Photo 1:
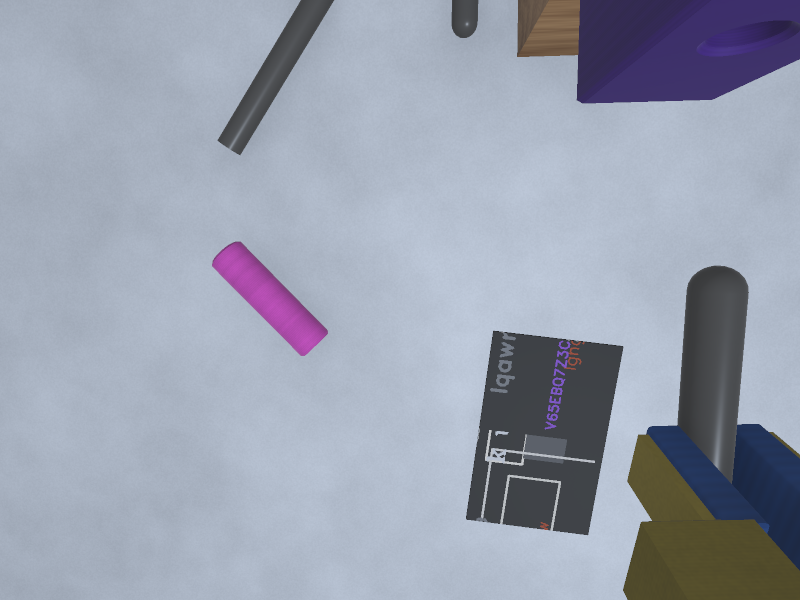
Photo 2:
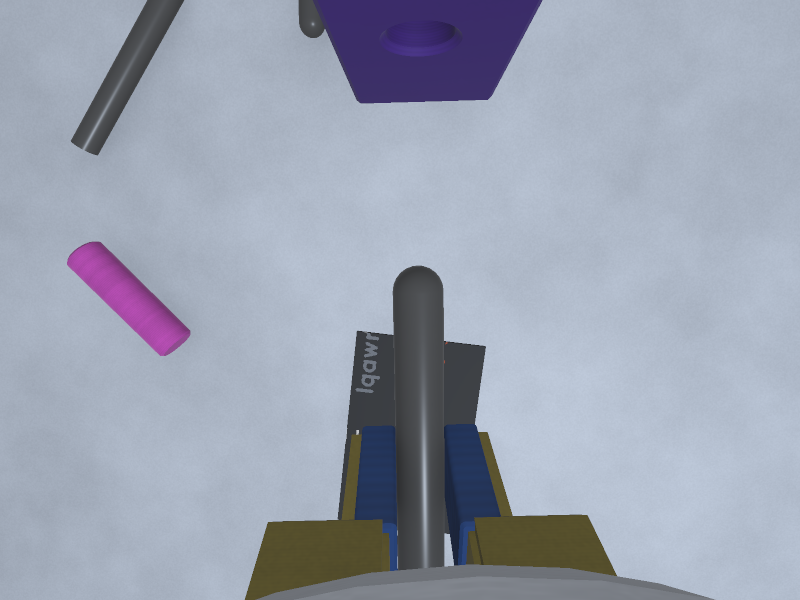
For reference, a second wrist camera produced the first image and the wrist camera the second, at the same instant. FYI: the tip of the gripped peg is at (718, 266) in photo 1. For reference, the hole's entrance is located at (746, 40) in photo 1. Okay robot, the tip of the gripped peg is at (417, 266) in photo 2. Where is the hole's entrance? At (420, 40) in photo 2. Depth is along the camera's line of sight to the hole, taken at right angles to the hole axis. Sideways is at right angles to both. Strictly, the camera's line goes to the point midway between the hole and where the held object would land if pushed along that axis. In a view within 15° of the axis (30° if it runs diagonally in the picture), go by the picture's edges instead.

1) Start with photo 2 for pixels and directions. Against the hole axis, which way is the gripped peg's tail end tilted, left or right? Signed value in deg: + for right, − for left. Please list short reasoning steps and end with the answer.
Tip at (417, 266)
50 mm back along its center line: (420, 510)
If it were straight, that would be at (420, 510)
The difference has a component of 0.0 px right
At about 4.9 px/mm, that's 0.0 / 4.9 = 0.0 mm
Its tail end leans asin(0.0 / 50) = 0° that way
Final answer: 0

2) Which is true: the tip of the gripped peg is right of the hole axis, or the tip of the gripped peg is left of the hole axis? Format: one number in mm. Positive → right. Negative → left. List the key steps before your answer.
Tip at (417, 266), hole at (420, 40)
Gap along the axis ≈ 39.6 mm
Pushed straight in, it lands at (415, 42)
Its miss has a component of 5.4 px left
Scale that way ≈ 5.68 px/mm
Offset = 5.4 / 5.68 = 1.0 mm
Final answer: -1.0

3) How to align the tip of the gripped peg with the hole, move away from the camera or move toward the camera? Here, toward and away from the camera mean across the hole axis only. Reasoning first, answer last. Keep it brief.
Photo 2: tip at (417, 266), hole at (420, 40)
Photo 1: tip at (718, 266), hole at (746, 40)
Let g be the gap along the axis, d the offset away from photo 2's camera, and s the offset to the right in photo 2
s ≈ -1.0 mm
In photo 2 it looks 37.1 mm out along the axis: 0.93 g + 0.37 d = 37.1
In photo 1 it looks -1.4 mm across the axis (right is positive): -0.55 d + 0.84 s = -1.4
Solving: g = 39.5 mm, d = 1.0 mm
Final answer: Toward

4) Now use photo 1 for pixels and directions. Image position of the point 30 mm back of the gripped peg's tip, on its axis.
(706, 417)

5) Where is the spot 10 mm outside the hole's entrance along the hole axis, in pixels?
(741, 100)

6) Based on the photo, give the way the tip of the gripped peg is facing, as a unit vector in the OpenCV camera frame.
[-0.02, -0.99, -0.14]

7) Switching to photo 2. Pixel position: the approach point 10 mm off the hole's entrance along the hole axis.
(421, 100)

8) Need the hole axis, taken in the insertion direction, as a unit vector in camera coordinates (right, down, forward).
[-0.02, -0.99, -0.14]

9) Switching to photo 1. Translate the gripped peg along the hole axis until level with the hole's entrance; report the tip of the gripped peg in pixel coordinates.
(736, 42)

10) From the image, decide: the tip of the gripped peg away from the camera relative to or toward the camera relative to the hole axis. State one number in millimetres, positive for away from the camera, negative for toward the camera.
0.4
